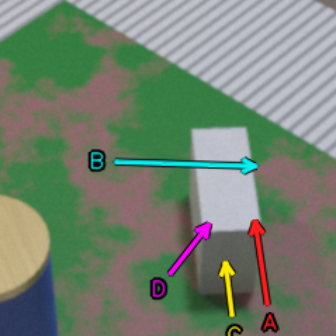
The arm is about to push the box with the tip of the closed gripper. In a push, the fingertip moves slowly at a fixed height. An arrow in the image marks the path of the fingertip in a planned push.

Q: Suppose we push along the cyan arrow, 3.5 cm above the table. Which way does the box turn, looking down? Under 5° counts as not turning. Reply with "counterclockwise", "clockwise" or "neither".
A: clockwise
